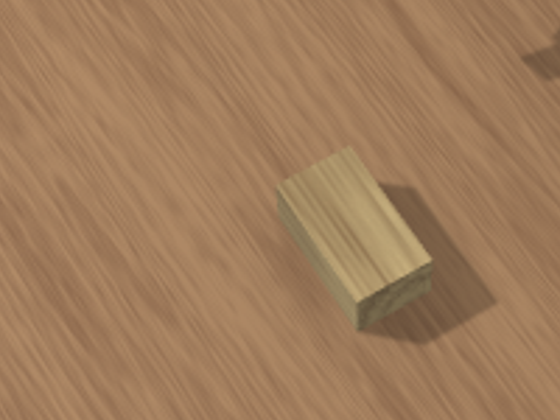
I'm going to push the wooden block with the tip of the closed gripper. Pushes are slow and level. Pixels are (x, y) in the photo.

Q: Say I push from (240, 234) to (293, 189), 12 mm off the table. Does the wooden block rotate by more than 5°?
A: Yes
